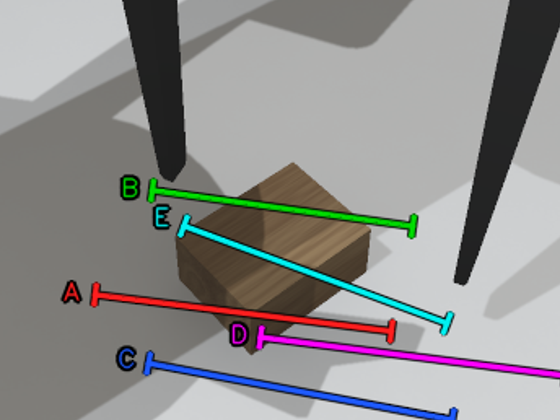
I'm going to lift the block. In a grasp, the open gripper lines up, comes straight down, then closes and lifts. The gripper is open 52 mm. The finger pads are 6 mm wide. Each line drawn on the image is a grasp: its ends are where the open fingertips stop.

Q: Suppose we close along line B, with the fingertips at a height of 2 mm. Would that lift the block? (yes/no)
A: no
